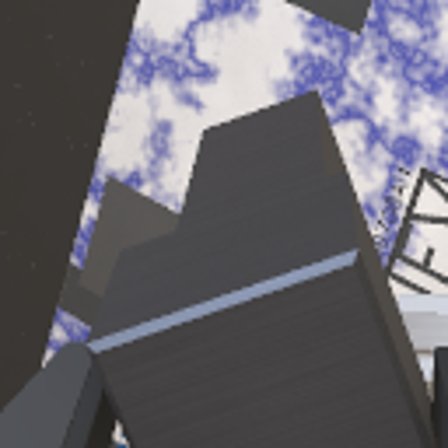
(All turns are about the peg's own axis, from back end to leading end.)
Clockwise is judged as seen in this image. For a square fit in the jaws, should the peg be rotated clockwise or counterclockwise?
clockwise

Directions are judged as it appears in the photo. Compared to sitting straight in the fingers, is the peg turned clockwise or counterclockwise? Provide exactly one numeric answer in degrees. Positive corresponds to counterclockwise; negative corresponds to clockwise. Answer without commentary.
22

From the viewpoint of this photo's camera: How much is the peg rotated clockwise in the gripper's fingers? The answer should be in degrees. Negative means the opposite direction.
-22
